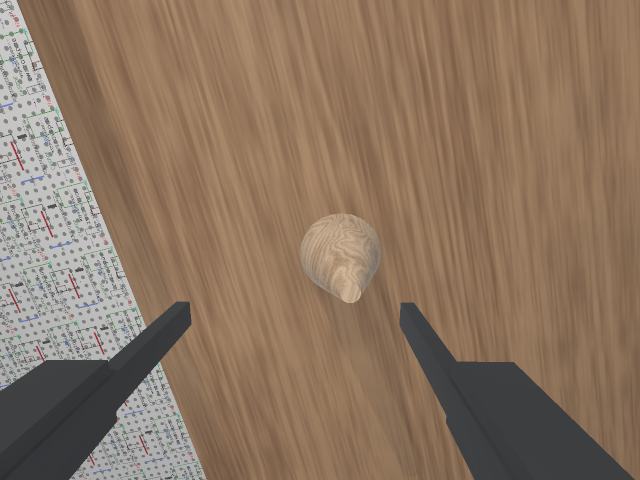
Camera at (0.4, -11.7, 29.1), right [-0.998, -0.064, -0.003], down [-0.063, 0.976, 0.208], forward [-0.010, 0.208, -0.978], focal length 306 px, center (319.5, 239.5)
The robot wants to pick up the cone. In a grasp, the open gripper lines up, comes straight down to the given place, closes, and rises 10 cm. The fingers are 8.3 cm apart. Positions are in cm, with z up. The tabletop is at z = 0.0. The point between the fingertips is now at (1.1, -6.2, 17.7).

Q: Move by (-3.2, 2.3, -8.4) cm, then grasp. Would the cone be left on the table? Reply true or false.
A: false
